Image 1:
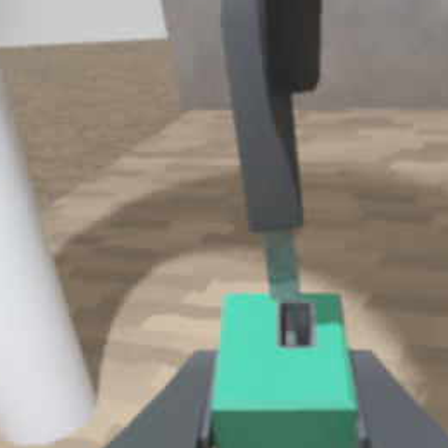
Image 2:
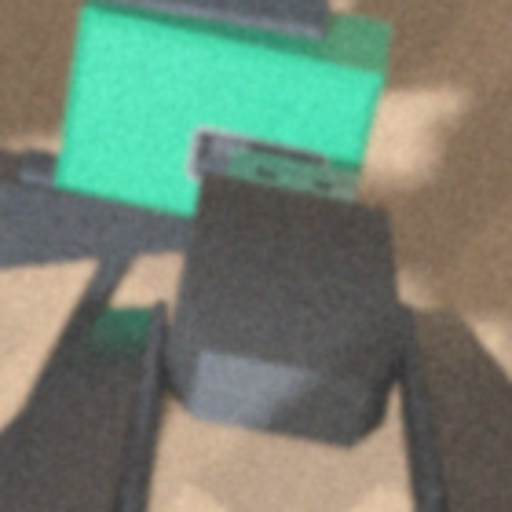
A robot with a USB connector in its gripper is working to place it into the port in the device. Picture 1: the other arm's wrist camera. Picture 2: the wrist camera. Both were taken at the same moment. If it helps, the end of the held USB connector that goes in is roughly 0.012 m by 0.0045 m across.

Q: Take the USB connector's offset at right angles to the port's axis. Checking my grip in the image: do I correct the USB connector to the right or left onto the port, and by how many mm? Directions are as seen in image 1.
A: Right, 1.8 mm
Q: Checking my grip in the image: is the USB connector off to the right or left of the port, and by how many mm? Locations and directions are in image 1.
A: Left, 1.8 mm
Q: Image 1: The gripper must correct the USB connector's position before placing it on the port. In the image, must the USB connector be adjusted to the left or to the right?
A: To the right
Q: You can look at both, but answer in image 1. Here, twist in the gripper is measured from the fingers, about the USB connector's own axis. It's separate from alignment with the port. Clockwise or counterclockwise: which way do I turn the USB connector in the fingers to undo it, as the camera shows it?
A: counterclockwise
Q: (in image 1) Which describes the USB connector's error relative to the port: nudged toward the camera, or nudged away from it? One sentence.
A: It's nudged away from the camera.
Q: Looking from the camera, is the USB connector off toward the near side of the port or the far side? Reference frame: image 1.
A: Far side
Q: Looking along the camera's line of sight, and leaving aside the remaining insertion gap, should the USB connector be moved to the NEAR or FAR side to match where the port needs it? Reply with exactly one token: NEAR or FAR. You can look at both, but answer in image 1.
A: NEAR
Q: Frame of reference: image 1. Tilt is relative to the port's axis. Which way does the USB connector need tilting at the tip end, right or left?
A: Left
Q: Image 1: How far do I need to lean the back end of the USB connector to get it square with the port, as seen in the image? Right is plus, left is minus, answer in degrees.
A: 6°
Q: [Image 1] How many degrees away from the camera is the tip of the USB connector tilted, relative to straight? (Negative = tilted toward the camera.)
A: -3°
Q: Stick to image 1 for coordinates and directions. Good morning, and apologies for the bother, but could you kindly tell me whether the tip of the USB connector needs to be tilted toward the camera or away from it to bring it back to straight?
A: Away
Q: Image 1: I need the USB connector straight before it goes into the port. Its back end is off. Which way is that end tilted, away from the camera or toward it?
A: Away from the camera.
